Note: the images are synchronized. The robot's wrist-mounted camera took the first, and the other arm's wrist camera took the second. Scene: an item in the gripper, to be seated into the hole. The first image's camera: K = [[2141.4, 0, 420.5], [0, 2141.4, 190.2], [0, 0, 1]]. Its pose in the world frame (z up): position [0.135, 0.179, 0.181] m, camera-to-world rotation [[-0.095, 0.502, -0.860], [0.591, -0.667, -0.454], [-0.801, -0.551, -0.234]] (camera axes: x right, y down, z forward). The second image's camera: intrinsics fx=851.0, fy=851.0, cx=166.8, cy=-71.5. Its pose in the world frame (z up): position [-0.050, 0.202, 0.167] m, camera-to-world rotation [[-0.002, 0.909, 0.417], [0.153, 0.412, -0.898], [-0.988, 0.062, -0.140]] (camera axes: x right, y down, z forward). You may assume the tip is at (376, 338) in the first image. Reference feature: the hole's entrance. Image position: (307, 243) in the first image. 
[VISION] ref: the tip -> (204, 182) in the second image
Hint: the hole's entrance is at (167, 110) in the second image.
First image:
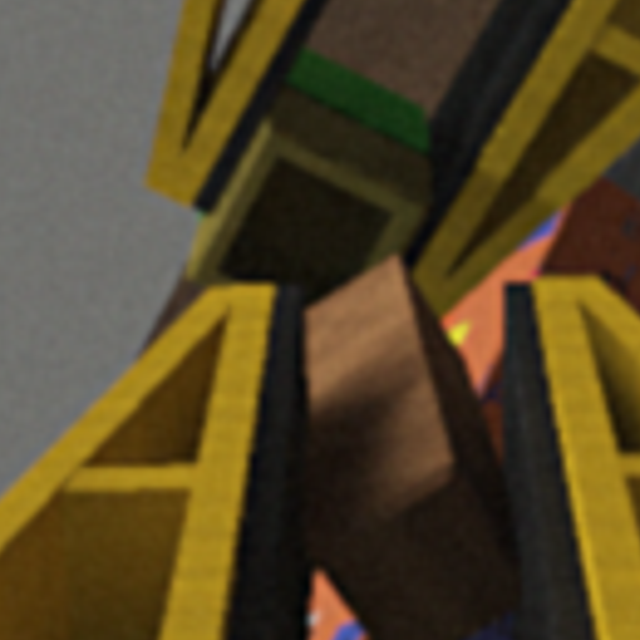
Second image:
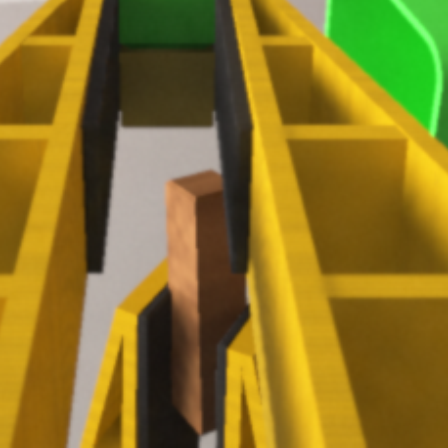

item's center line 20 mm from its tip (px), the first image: (402, 464)
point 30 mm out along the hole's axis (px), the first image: (287, 443)
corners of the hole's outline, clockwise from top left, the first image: (277, 154), (401, 216), (337, 330), (214, 270)
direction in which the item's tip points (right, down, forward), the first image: [-0.09, -0.25, 0.96]
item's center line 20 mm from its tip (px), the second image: (208, 321)
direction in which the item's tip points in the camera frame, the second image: [-0.03, -0.99, -0.11]
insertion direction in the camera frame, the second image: [0.00, -0.98, -0.19]
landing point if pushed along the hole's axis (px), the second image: (204, 110)
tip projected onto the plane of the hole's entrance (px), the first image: (376, 277)

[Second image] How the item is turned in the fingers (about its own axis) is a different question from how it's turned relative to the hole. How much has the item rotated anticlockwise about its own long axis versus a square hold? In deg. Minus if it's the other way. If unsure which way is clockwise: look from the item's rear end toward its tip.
31

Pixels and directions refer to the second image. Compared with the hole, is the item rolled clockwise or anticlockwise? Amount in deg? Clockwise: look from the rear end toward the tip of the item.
30° clockwise

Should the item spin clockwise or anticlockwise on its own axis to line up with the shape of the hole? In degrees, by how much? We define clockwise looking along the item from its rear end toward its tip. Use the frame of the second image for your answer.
30° anticlockwise

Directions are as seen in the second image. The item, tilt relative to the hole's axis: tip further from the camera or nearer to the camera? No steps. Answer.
further

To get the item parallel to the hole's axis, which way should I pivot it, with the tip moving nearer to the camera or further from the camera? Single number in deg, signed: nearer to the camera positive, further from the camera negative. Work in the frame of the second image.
5

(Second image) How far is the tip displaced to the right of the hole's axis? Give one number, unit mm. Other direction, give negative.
5.0

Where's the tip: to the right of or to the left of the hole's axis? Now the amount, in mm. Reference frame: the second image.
5.0 mm right

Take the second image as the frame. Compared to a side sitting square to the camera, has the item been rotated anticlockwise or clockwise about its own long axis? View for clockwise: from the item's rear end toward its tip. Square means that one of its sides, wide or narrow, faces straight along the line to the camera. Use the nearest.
clockwise

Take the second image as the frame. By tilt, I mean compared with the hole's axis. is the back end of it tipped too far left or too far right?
right

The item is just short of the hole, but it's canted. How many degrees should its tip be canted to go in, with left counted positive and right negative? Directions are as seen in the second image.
-2°

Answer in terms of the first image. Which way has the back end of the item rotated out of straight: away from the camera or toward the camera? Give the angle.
Toward the camera, 4°
